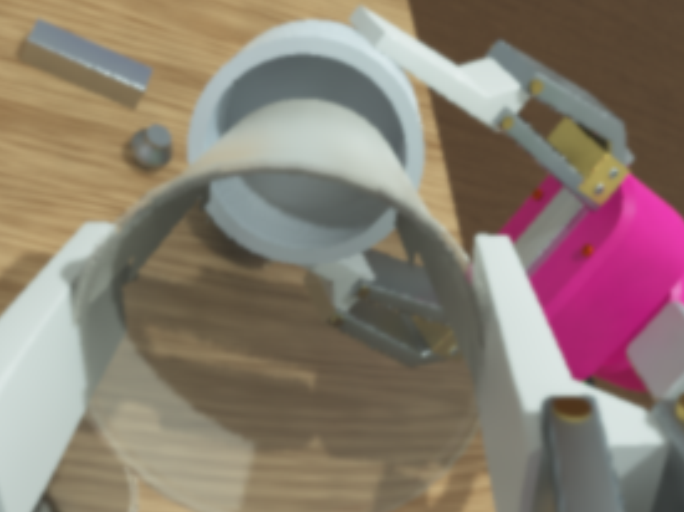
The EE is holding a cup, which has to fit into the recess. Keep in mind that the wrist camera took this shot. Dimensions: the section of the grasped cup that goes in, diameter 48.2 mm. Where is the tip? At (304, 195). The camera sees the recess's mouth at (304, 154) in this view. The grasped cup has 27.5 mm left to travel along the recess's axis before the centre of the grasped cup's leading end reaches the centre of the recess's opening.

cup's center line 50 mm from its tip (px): (291, 280)
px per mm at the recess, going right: 3.6
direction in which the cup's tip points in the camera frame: [-0.02, -0.29, 0.96]
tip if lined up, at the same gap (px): (294, 185)
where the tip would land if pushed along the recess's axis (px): (312, 163)

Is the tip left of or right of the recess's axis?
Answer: right

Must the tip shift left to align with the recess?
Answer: yes

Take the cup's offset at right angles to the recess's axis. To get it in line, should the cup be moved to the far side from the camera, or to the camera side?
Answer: To the camera side, 1.7 mm.

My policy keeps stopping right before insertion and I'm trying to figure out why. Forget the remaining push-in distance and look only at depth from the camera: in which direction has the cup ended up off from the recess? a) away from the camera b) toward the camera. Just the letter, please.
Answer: a

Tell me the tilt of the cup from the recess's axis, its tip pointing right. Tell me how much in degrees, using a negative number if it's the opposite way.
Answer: -2
